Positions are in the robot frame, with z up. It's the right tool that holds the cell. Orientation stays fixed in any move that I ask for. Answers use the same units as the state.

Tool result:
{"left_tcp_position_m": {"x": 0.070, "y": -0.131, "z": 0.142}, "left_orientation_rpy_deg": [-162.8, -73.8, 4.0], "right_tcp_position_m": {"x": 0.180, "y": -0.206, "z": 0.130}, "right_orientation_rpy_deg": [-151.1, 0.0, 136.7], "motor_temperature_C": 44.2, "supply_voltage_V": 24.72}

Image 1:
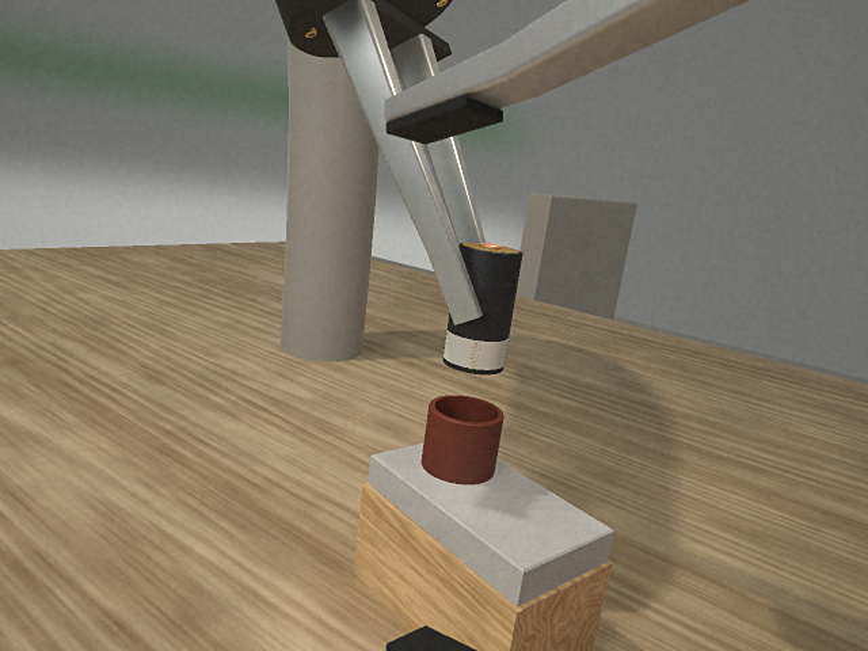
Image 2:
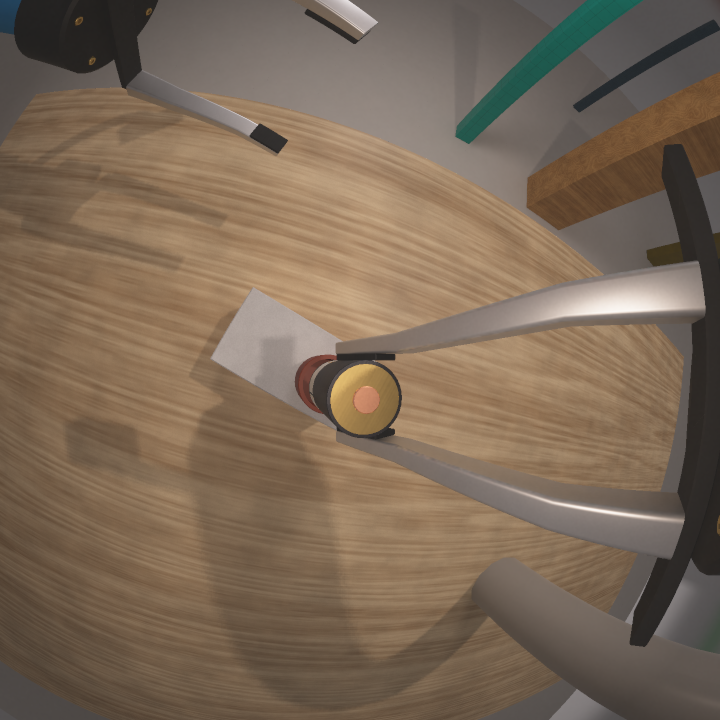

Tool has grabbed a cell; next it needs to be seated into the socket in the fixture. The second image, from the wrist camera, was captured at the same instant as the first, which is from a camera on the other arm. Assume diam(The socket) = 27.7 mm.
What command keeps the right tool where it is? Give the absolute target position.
{"x": 0.180, "y": -0.206, "z": 0.130}
